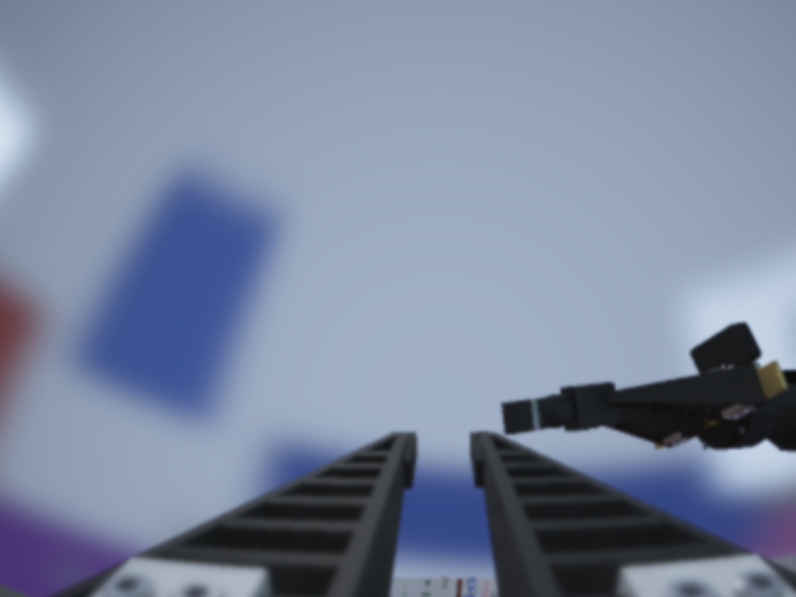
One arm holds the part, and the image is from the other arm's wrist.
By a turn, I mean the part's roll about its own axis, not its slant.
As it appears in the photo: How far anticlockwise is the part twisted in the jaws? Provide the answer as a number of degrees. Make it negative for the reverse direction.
-19

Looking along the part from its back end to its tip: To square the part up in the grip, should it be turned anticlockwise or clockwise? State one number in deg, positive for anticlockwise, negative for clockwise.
-19

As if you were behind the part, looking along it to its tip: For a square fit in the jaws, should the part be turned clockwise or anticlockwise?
Clockwise

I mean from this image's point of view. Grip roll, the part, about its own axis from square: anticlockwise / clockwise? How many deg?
19° clockwise
